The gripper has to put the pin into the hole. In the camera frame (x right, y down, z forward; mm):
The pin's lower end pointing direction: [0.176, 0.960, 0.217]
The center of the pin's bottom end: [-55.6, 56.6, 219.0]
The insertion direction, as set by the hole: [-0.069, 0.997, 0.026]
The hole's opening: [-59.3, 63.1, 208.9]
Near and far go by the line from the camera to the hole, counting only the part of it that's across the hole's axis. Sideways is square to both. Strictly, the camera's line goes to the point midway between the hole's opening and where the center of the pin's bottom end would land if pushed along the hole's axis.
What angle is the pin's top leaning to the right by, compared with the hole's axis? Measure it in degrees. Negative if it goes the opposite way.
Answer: -16

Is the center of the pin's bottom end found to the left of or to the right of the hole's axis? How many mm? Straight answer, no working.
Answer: Right, 5.5 mm

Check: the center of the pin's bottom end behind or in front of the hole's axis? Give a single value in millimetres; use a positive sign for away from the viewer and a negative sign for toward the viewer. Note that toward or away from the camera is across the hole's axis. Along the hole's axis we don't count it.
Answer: 9.2

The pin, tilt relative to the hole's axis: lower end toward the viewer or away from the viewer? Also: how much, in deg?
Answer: Away, 8°
